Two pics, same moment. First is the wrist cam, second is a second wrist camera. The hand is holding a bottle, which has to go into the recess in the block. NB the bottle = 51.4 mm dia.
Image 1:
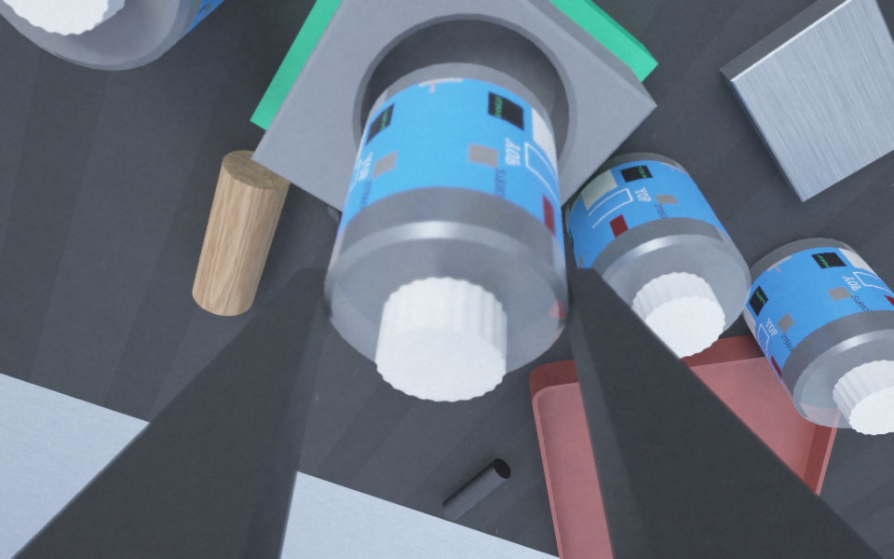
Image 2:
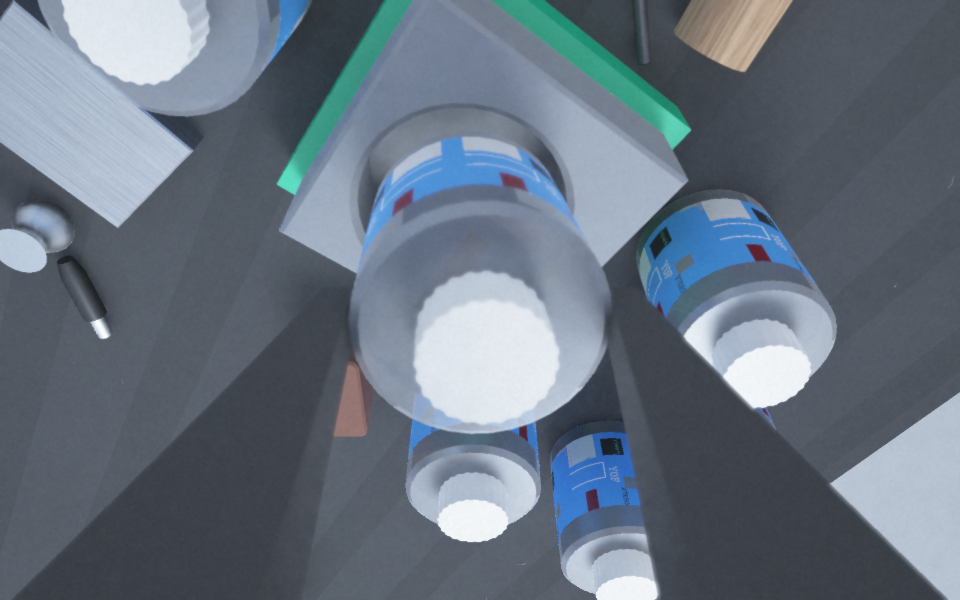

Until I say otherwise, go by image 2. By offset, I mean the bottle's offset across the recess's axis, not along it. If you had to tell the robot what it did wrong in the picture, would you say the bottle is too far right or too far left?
I'd say it's too far right.

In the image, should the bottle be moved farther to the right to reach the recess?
No

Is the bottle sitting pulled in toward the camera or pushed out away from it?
Pulled in toward the camera, 0.9 mm.

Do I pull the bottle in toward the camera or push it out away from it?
Push it out away from the camera, 0.9 mm.

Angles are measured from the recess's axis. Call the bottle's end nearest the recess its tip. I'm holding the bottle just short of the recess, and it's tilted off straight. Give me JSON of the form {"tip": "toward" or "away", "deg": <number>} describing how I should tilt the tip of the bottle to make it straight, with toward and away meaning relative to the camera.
{"tip": "toward", "deg": 11}

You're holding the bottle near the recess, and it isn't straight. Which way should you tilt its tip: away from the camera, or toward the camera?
toward

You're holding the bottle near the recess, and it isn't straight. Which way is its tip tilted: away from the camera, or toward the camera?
away

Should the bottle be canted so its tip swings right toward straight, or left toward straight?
Right
